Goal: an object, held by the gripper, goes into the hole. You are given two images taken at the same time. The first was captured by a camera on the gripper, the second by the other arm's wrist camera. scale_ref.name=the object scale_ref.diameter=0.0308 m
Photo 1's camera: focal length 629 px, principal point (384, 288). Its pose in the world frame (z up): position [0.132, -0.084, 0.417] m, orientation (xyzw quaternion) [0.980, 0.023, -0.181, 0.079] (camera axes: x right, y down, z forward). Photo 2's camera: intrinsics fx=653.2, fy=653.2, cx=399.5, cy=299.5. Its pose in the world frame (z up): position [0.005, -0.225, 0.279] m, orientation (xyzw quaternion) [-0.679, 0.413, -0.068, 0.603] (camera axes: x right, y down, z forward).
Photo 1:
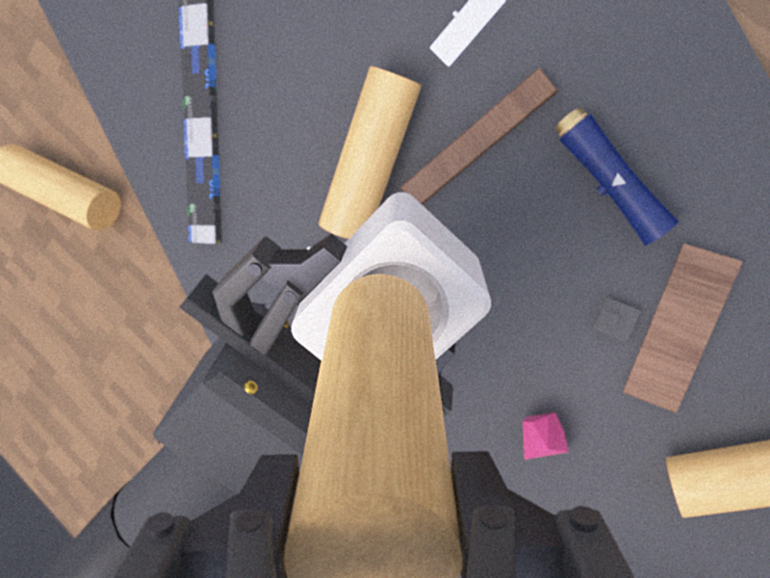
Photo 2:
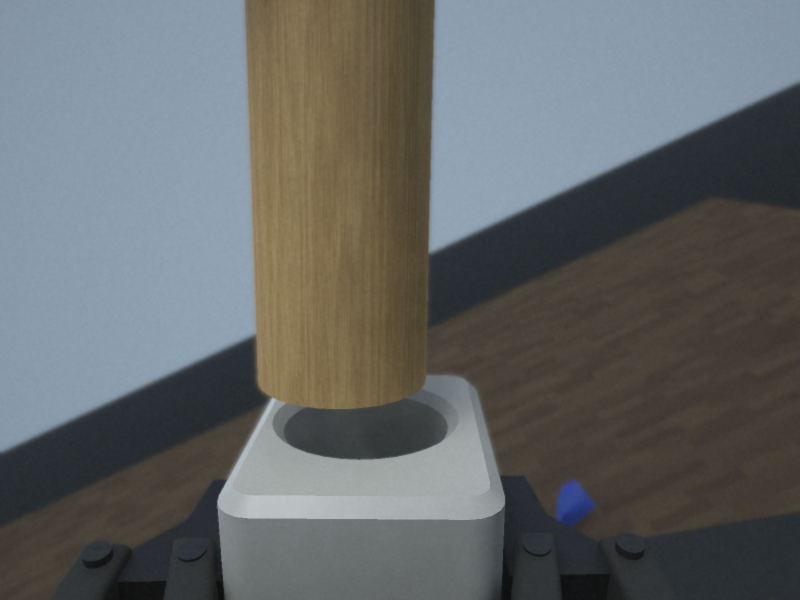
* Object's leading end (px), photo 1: (380, 319)
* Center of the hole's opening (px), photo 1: (394, 312)
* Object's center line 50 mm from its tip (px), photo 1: (377, 412)
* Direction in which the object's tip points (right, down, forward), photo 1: [0.01, -0.40, 0.92]
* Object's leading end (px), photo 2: (342, 377)
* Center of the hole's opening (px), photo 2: (366, 415)
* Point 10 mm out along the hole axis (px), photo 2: (365, 366)
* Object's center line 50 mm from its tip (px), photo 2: (341, 95)
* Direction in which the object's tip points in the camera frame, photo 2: [-0.01, 0.98, 0.22]
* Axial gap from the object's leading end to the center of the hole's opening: 8.6 mm
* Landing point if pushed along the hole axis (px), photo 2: (343, 420)
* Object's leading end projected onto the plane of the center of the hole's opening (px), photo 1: (381, 308)
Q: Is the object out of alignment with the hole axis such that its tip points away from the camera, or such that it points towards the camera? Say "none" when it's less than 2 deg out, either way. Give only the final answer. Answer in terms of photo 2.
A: none
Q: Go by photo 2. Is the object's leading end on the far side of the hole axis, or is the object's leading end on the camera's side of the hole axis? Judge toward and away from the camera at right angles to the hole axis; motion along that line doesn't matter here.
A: Camera's side
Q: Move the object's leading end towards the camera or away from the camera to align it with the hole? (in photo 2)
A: Away
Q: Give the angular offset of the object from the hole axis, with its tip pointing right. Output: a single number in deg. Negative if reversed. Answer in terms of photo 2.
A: -1
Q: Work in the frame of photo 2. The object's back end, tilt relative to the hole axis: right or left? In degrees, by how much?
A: Right, 1 deg
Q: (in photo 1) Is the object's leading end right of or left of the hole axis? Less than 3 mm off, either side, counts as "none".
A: Left
